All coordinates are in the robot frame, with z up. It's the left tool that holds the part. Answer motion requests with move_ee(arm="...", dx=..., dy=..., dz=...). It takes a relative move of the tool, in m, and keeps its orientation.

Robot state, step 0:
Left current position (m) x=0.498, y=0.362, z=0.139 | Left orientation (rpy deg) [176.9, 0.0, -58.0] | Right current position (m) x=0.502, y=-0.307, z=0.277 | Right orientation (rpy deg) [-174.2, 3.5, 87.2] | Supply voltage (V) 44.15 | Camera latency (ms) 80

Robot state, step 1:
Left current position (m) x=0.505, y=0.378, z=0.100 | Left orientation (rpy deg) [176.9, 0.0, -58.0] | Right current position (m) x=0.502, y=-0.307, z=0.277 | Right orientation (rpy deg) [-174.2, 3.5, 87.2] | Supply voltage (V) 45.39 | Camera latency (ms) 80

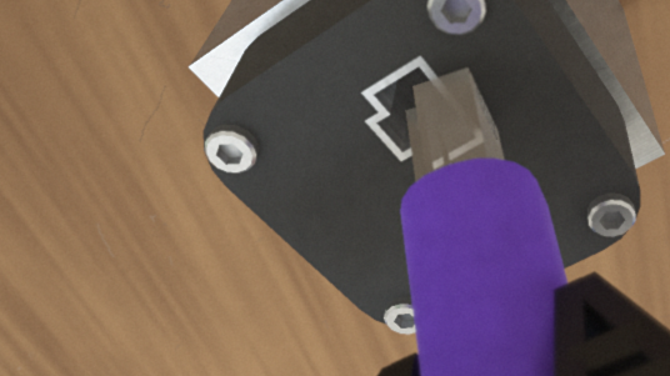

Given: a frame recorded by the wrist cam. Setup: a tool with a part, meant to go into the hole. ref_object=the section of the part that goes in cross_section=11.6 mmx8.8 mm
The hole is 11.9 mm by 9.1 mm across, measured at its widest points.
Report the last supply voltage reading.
45.39 V
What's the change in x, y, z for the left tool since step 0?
x=0.007, y=0.016, z=-0.039
